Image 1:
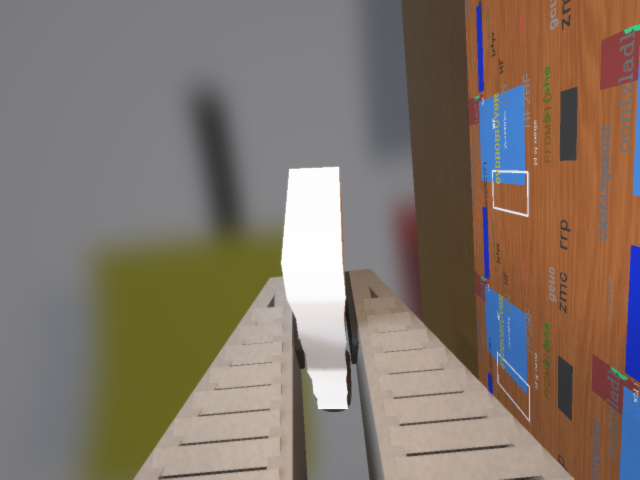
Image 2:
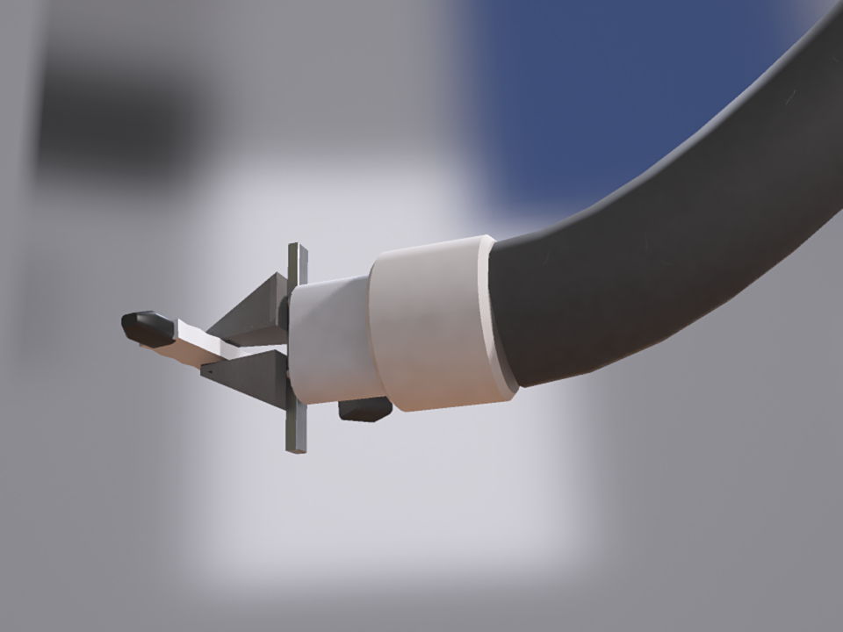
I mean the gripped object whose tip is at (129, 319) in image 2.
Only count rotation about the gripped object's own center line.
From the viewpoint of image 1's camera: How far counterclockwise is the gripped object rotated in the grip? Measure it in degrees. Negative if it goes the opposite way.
-5
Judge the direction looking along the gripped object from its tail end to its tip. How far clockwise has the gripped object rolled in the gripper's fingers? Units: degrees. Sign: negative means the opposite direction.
5
